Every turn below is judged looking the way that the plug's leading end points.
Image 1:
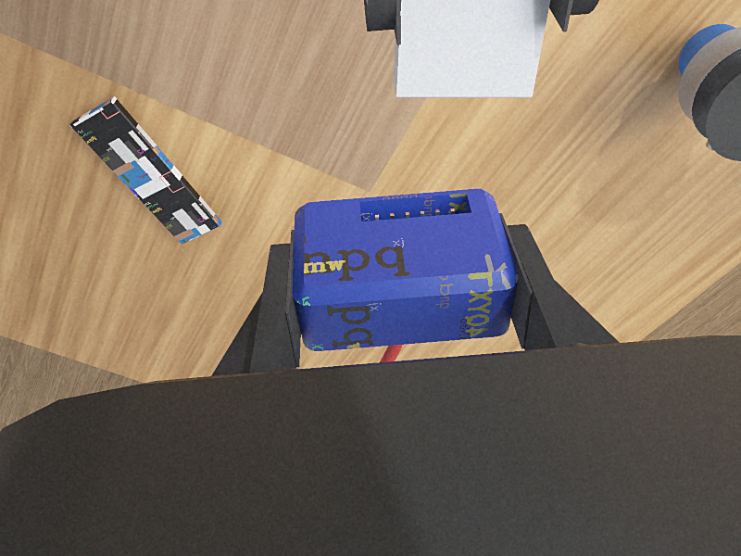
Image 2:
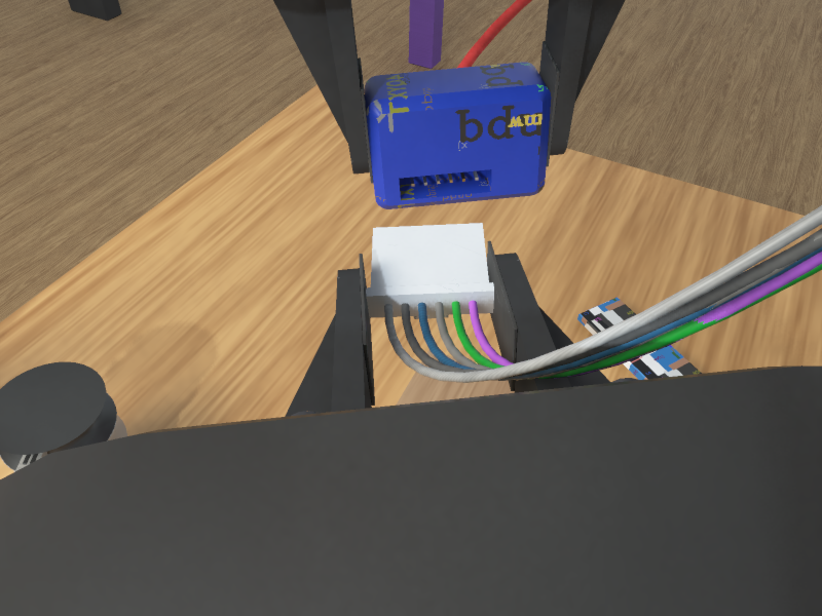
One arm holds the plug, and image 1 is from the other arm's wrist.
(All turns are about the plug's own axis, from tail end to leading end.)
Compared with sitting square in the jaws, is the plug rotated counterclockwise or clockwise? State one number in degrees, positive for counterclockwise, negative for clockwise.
0
